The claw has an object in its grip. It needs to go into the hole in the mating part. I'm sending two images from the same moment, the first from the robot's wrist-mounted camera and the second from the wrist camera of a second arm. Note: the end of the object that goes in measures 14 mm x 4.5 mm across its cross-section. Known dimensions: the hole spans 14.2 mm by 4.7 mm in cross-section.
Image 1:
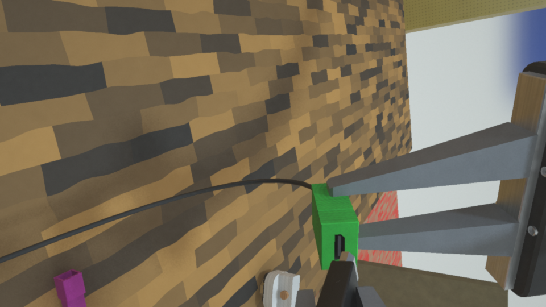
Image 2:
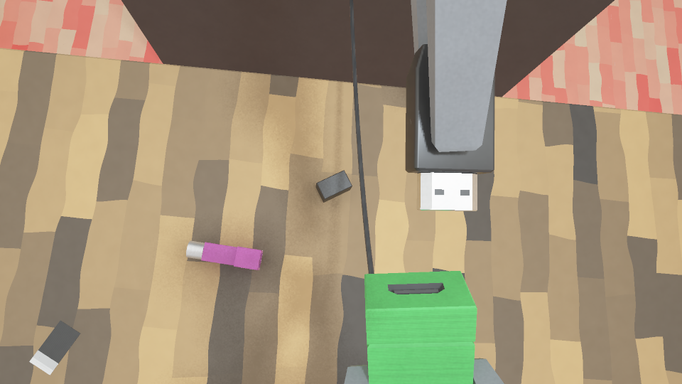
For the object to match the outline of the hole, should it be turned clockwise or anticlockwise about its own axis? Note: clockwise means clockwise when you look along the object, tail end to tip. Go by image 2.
clockwise
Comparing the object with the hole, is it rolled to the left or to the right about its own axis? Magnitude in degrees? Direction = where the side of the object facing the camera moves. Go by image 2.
right, 11°
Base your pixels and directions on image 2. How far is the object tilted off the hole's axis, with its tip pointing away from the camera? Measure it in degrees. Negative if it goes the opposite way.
-22
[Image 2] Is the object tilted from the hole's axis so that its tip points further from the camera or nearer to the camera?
nearer
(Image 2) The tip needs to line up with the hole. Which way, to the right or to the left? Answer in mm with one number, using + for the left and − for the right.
7.4
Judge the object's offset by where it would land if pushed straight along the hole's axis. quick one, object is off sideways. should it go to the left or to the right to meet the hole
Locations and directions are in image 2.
to the left
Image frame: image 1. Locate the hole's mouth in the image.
[339, 247]
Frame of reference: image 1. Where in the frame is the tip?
[350, 266]
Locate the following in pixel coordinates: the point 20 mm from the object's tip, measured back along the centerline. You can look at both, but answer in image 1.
[341, 304]
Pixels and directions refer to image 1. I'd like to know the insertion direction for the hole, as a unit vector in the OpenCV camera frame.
[-0.01, -0.39, 0.92]
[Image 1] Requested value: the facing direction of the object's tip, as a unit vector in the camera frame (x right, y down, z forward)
[0.36, -0.33, 0.87]
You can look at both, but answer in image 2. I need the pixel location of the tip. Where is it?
[448, 210]
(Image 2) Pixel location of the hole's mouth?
[416, 288]
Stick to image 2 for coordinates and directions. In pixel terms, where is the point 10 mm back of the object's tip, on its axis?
[448, 168]
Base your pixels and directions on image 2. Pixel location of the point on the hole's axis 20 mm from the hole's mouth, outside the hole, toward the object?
[416, 216]
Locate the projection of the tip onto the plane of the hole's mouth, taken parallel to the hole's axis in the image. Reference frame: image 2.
[446, 288]
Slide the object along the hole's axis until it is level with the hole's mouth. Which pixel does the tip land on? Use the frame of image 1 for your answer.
[340, 233]
